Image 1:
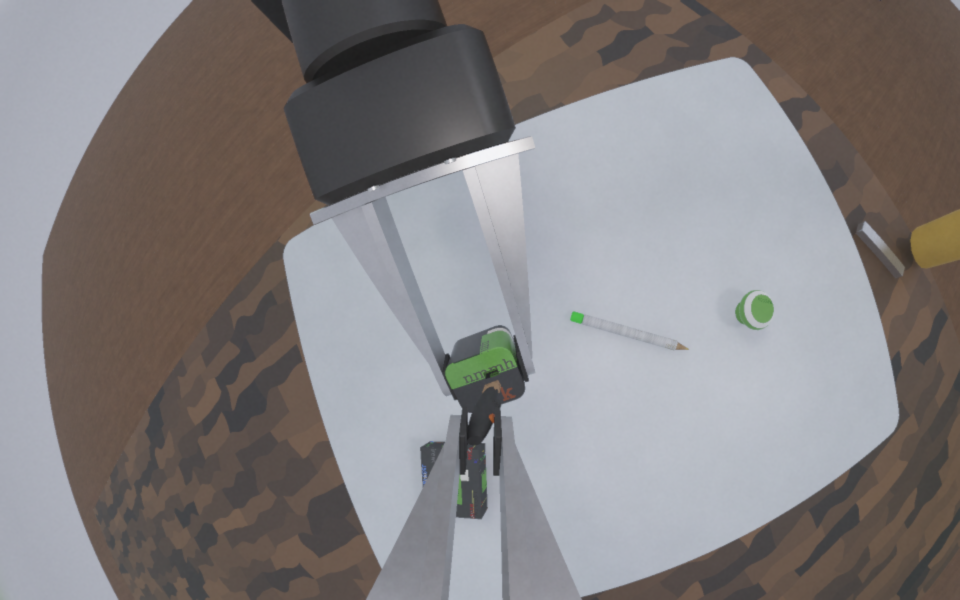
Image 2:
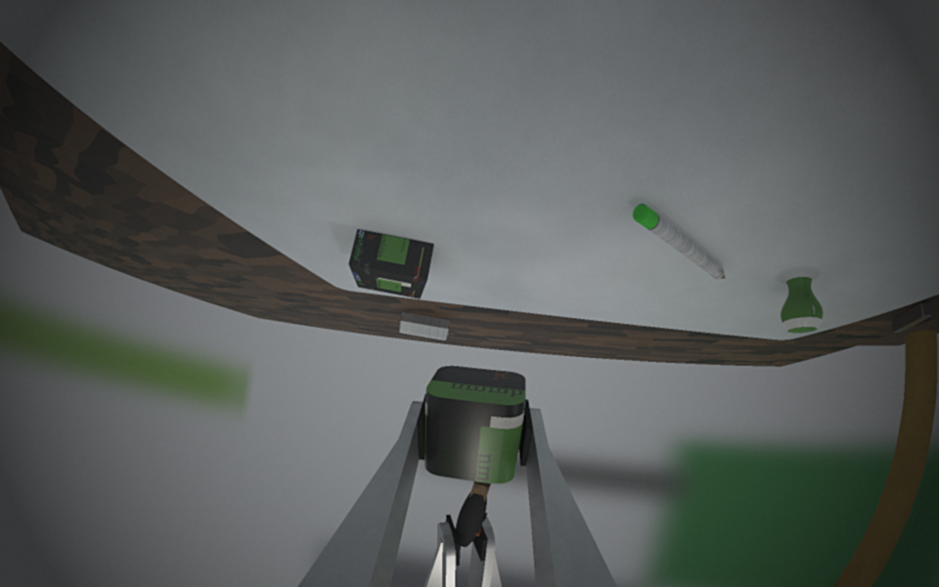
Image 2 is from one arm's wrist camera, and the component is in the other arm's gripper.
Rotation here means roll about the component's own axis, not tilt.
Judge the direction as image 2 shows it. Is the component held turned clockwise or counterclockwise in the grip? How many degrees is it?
30 deg clockwise
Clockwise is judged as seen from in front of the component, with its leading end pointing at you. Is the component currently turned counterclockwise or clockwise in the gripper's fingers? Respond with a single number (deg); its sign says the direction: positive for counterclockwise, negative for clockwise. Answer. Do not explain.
-30
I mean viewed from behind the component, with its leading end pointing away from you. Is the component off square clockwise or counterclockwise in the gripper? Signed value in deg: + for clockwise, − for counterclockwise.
-30
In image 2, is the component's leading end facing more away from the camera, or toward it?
Toward
